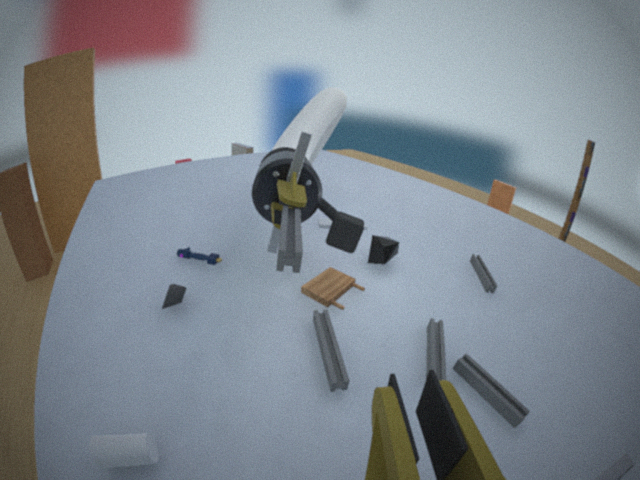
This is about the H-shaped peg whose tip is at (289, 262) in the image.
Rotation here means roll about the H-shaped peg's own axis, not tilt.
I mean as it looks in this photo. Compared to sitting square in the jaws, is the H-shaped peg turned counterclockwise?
Yes
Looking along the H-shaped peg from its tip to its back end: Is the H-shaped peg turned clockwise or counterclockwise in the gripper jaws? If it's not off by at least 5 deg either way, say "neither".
Counterclockwise
